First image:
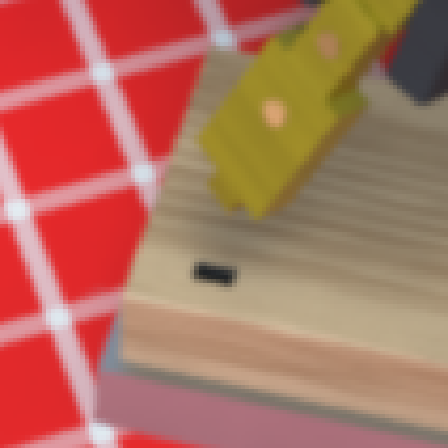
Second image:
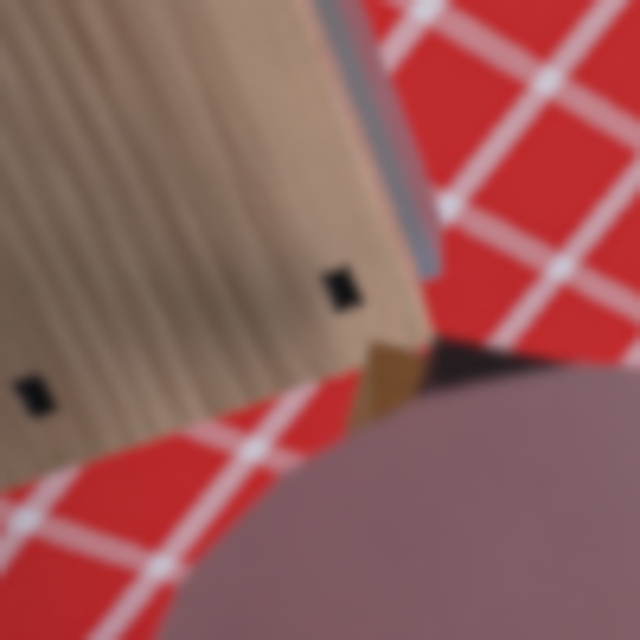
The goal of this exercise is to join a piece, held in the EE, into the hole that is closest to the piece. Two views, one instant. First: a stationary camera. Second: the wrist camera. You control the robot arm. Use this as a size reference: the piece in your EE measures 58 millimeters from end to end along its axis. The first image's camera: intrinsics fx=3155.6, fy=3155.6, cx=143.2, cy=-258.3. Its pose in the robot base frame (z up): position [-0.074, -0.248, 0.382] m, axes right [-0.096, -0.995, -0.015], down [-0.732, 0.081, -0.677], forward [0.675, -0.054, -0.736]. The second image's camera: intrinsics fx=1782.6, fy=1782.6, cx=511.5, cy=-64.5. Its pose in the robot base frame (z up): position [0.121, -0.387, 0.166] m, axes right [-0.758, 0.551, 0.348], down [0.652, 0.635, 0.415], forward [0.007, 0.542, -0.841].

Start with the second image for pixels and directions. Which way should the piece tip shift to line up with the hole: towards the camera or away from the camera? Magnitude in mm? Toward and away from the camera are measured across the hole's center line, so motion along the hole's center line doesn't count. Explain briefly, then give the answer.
The second image: tip at (382, 395), hole at (342, 289)
The first image: tip at (223, 196), hole at (214, 274)
Let g be the gap along the axis, d the offset away from the second image's camera, and s the offset to the right in the second image
s ≈ 1.8 mm
In the second image it looks 10.3 mm out along the axis: 0.64 g + 0.77 d - 0.01 s = 10.3
In the first image it looks 0.5 mm across the axis (right is positive): -0.94 d - 0.35 s = 0.5
Solving: g = 17.6 mm, d = -1.2 mm
So: 1.2 mm away
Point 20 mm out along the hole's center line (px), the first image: (220, 170)
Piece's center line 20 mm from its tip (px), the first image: (290, 109)
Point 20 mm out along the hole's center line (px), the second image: (368, 427)
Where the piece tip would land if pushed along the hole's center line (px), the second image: (358, 276)
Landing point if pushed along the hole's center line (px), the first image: (218, 286)

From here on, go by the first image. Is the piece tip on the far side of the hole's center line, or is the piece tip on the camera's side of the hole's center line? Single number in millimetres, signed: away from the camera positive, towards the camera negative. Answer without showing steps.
-2.2

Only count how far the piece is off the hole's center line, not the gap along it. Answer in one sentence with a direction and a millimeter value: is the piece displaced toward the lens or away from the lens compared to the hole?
It is displaced 2.2 mm toward the lens.
